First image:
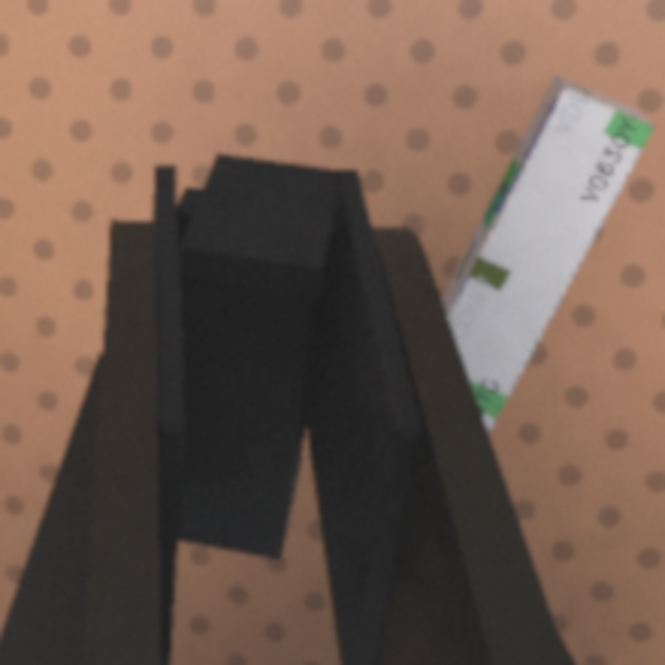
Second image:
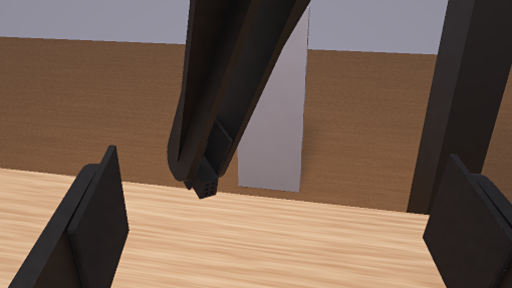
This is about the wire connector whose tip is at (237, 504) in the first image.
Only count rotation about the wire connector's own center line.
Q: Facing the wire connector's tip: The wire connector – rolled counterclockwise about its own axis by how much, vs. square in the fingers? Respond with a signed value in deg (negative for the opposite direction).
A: 13
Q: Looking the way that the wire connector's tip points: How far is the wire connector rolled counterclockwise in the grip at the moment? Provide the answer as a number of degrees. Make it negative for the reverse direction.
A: -13
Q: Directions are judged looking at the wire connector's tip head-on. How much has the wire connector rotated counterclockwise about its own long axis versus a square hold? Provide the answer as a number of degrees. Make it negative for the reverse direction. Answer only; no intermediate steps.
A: 13
